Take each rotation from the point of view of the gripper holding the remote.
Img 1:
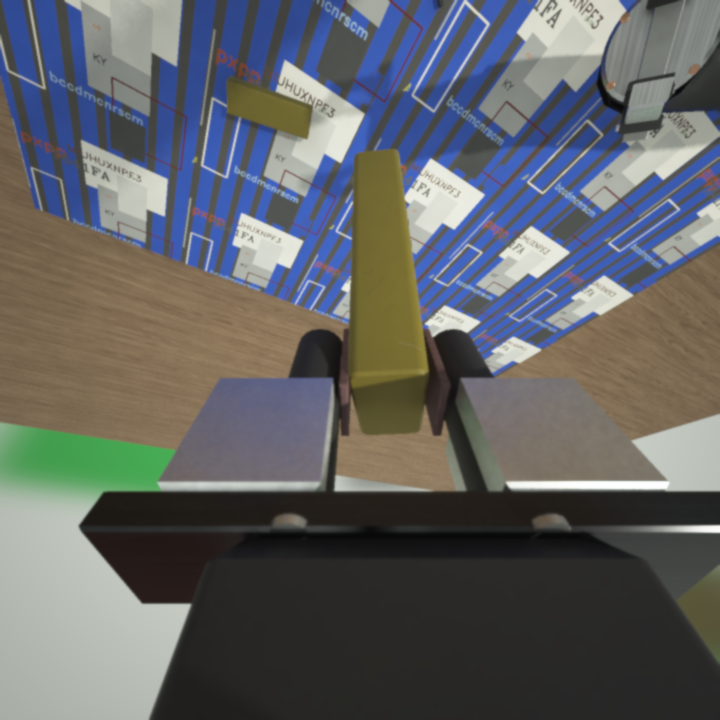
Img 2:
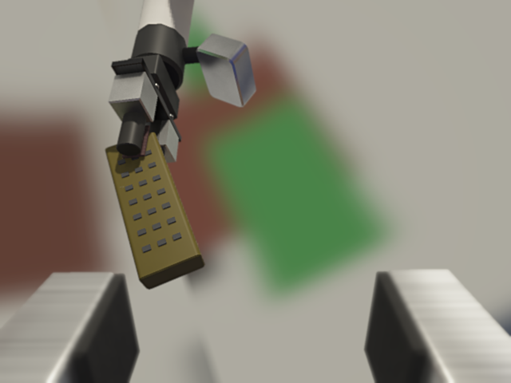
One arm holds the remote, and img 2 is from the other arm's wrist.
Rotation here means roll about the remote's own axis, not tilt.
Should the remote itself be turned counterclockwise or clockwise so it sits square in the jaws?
Clockwise
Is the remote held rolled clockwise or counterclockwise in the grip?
Counterclockwise
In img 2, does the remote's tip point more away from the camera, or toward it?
Toward
